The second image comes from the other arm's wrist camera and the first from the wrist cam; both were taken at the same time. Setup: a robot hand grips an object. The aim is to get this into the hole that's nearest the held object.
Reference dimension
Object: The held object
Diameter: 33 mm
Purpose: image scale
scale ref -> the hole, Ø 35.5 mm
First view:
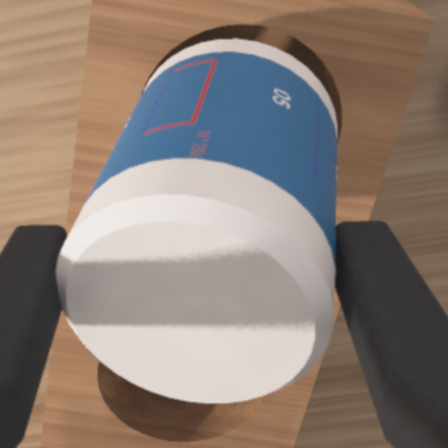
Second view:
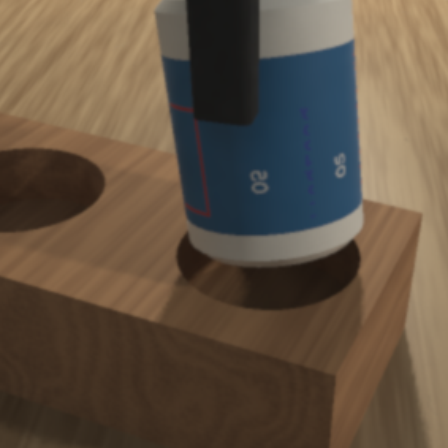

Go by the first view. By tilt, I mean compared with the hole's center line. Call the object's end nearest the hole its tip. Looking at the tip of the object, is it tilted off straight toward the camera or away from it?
Toward

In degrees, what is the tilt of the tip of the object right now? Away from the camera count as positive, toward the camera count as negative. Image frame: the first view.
-7°

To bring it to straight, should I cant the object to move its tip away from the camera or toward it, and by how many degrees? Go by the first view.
Tip away from the camera, 7°

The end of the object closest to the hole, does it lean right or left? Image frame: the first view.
It leans right.

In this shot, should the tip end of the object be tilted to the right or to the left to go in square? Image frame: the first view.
It should be tilted to the left.

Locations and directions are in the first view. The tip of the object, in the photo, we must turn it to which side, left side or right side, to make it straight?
left

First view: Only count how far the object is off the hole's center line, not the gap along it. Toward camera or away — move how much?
2 mm away from the camera.

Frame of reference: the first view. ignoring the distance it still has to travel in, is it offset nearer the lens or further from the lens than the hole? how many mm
nearer the lens, 2 mm
